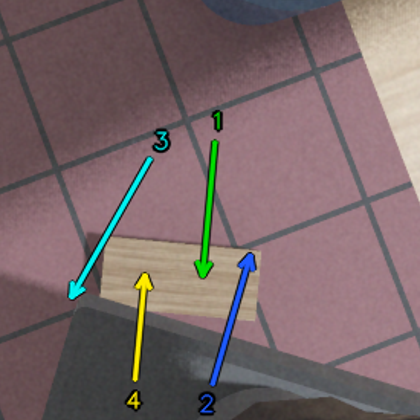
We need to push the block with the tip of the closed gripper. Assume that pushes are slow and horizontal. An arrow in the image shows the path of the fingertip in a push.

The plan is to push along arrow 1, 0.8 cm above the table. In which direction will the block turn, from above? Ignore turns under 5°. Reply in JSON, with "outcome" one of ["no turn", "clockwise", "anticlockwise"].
{"outcome": "clockwise"}
